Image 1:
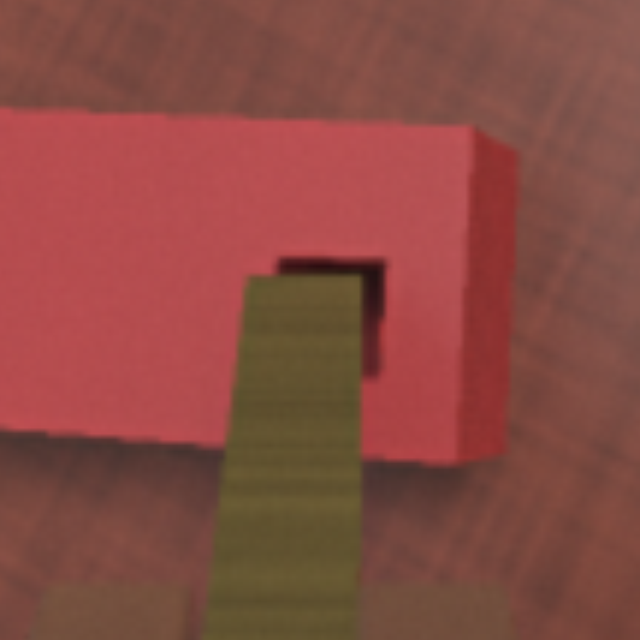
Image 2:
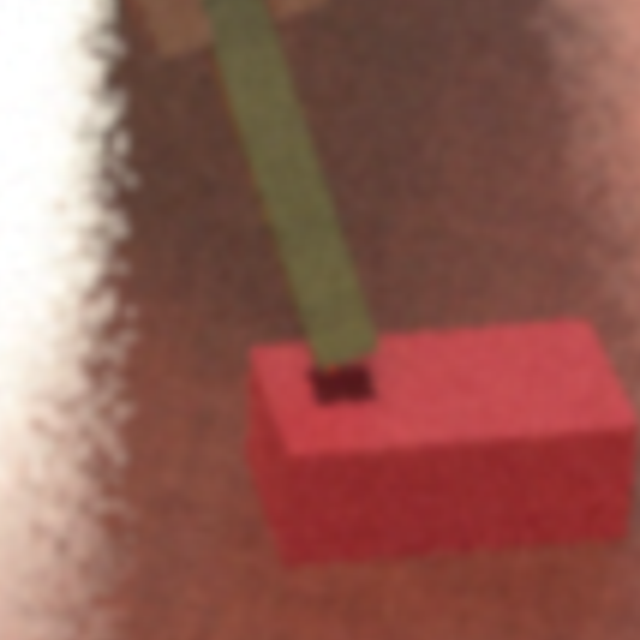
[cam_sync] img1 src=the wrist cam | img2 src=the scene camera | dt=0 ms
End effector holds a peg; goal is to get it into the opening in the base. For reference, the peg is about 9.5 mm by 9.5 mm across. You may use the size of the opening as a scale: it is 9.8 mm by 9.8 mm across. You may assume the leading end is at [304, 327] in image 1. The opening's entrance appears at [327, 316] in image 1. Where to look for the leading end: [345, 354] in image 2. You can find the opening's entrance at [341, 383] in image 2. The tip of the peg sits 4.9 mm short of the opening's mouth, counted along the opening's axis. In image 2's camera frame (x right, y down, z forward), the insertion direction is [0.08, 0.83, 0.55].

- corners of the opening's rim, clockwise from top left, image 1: [276, 255], [386, 261], [379, 379], [268, 372]
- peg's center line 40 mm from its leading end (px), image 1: [287, 615]
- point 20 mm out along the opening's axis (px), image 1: [257, 311]
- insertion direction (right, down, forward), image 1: [0.25, 0.20, 0.95]
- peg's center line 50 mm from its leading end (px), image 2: [243, 51]
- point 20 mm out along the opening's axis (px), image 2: [347, 279]
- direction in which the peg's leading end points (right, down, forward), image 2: [0.33, 0.94, 0.09]
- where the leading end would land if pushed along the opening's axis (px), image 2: [343, 379]
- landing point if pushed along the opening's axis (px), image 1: [320, 328]

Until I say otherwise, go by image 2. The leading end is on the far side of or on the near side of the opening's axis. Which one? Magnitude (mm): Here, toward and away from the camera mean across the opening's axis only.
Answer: far side, 1.1 mm

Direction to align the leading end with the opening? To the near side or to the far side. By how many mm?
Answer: near side, 1.1 mm

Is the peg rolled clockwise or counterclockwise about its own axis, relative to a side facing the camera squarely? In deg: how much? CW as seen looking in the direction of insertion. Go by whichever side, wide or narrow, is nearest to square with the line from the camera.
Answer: Can't tell exactly from this view: probably between 24° clockwise and 14° counterclockwise. I'd look again from closer, or from another side.

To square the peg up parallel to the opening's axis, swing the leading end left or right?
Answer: left

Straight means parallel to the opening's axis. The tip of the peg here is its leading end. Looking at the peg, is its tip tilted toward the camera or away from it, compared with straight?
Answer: toward

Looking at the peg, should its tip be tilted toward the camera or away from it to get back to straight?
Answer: away

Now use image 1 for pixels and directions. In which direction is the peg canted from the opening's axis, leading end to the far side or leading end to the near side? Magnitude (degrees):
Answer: far side, 16°

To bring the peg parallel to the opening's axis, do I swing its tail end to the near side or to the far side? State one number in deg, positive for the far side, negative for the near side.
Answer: +16
